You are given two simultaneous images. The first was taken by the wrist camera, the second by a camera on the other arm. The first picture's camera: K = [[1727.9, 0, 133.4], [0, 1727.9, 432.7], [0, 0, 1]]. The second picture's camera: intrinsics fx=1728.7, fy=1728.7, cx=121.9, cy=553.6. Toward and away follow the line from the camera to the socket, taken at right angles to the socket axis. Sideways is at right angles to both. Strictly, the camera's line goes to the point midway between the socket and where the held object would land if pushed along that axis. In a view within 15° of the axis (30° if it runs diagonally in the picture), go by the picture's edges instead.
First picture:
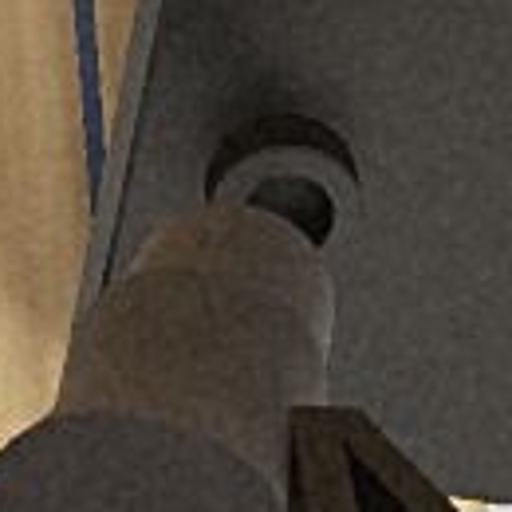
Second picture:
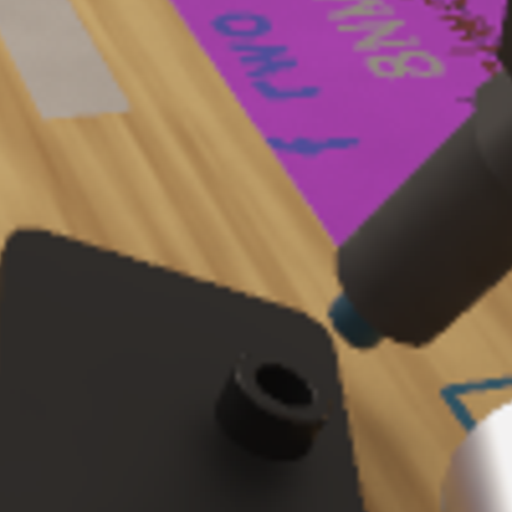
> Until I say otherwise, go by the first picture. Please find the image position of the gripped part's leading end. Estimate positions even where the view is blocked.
(239, 280)
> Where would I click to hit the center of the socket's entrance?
(286, 219)
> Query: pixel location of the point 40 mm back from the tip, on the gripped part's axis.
(176, 447)
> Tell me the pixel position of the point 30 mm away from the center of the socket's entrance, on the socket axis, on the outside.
(313, 389)
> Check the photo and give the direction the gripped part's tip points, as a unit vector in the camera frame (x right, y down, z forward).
[0.16, -0.37, 0.92]
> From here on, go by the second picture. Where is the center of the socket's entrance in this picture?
(284, 385)
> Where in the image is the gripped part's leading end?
(352, 326)
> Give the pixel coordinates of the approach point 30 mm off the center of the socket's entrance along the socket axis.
(380, 209)
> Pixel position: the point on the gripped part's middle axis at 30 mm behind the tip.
(501, 184)
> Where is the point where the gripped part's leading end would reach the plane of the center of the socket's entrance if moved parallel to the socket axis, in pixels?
(316, 390)
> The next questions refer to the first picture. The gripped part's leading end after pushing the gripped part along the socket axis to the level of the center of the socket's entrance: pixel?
(233, 220)
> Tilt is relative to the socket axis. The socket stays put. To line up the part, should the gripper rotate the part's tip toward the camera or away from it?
Rotate the tip 13° toward the camera.
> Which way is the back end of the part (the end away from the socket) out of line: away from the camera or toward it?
Toward it
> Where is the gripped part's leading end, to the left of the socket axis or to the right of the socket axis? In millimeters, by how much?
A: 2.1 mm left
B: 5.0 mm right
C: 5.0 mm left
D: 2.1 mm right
C
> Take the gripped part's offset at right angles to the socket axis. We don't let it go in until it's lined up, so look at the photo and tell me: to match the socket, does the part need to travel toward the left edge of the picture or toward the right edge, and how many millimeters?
Toward the right edge, 5.0 mm
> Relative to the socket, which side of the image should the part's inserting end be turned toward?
Left
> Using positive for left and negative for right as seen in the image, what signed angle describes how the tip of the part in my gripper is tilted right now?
-7°
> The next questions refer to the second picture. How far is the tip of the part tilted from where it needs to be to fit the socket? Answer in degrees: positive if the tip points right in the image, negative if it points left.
-15°
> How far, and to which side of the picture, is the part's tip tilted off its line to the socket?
15° to the left
